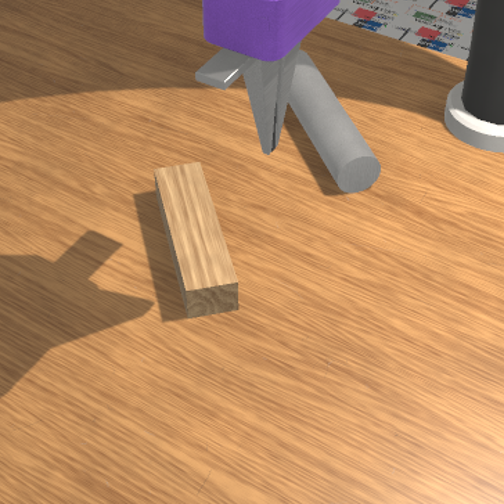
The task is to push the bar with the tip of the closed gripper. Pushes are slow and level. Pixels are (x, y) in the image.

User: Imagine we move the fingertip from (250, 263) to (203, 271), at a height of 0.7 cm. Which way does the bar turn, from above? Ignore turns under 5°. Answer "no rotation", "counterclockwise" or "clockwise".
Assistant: clockwise
